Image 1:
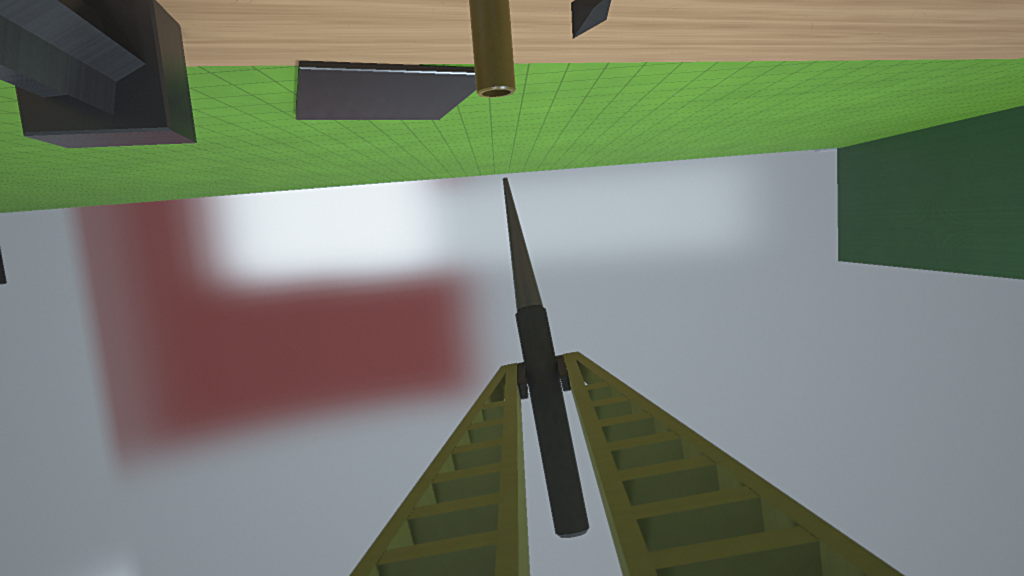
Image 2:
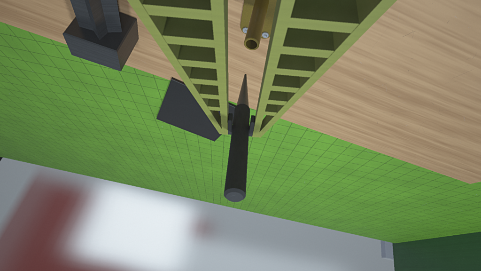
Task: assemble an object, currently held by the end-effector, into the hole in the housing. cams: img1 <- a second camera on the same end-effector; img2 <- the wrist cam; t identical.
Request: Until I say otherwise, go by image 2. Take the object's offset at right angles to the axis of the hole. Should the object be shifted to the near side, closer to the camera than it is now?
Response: Yes
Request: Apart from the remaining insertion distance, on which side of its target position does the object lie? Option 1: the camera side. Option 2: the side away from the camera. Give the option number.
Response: 2
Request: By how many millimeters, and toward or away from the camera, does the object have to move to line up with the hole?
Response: 5 mm toward the camera.
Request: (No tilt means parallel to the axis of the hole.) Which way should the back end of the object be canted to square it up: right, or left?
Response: It should be canted left.
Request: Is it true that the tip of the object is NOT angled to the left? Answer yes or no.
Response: no
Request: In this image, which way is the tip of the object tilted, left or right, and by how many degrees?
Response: Left, 4 degrees
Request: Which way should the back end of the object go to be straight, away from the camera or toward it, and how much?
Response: Away from the camera, 21 degrees.
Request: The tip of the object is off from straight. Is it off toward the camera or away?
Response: away
